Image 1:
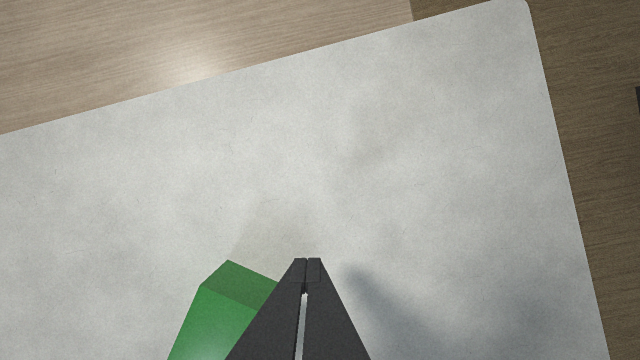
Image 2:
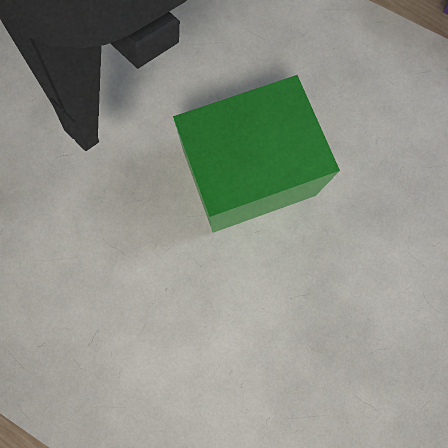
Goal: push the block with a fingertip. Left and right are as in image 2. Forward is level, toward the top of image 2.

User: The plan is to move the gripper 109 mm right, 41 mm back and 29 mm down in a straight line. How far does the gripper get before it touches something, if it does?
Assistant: About 46 mm
